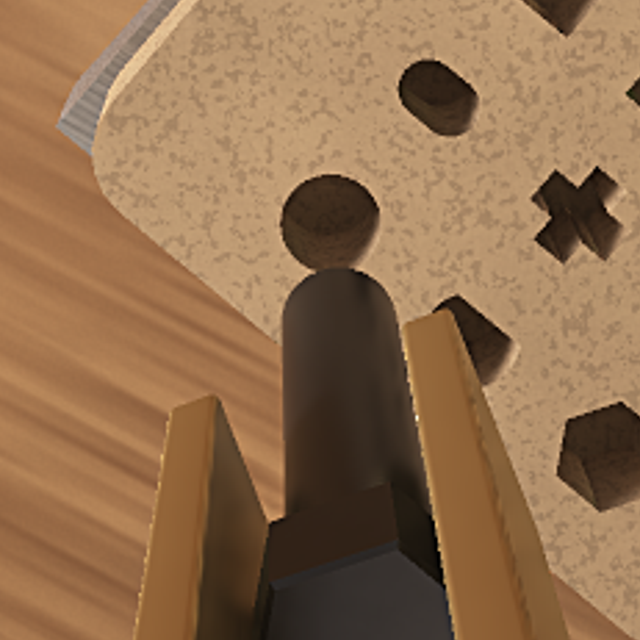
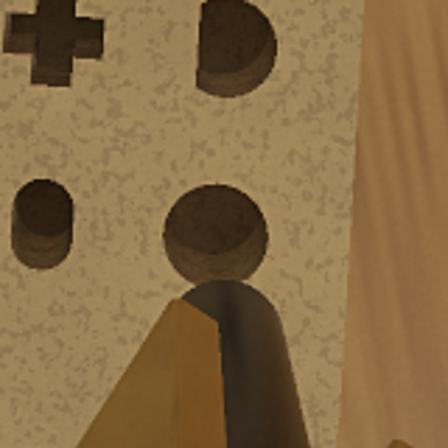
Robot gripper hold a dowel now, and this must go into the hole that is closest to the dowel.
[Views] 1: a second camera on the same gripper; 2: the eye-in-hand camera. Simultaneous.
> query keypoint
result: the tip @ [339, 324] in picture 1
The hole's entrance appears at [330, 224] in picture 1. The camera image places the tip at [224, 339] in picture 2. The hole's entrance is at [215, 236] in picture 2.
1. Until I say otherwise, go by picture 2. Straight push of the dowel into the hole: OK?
Not yet. Shift the dowel 0.7 mm to the right and 0.7 mm toward the viewer. Then push it straight in.
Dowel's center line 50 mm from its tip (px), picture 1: [364, 572]
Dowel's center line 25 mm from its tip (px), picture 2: [236, 435]
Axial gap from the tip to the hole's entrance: 34.4 mm
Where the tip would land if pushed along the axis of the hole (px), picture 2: [211, 242]
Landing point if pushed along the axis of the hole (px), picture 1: [328, 217]
